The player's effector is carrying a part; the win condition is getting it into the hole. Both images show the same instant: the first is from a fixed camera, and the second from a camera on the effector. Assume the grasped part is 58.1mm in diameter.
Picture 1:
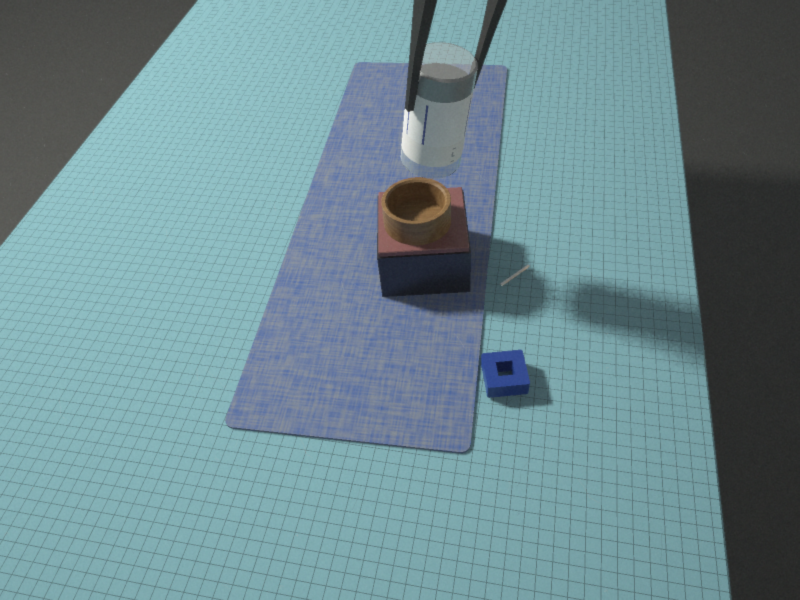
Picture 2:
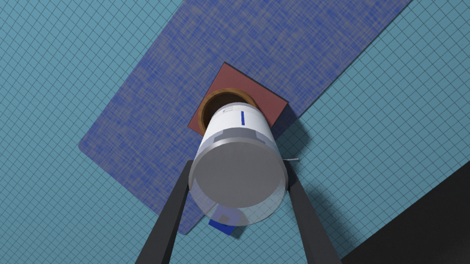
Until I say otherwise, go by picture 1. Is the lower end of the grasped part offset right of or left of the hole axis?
right
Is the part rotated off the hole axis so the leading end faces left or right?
left
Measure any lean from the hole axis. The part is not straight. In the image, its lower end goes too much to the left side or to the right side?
left
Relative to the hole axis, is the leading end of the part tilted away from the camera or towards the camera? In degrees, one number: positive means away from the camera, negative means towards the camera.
3
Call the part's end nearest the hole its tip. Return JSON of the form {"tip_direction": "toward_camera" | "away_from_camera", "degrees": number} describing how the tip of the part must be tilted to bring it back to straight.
{"tip_direction": "toward_camera", "degrees": 3}
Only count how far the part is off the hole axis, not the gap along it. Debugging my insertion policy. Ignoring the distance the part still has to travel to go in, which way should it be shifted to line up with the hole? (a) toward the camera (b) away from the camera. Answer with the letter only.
a
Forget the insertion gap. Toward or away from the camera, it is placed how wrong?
Too far away from the camera
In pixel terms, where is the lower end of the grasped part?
(430, 159)
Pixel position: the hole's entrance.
(416, 199)
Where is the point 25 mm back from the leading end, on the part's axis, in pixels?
(433, 139)
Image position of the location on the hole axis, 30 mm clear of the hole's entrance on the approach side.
(414, 176)
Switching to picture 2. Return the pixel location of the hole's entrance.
(228, 119)
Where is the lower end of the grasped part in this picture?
(238, 131)
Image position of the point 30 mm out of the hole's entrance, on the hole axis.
(224, 123)
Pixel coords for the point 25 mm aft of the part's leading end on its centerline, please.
(238, 139)
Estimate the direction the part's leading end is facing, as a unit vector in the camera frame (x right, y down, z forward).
[0.00, -0.31, 0.95]
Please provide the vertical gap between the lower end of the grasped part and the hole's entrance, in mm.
45.7
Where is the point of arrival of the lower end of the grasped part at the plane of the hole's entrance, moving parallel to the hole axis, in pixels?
(242, 124)
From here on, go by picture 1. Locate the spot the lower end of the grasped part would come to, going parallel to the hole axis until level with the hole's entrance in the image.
(431, 195)
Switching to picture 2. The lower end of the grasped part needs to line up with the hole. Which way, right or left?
left
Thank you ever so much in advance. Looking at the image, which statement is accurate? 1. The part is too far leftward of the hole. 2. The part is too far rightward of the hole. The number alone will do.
2
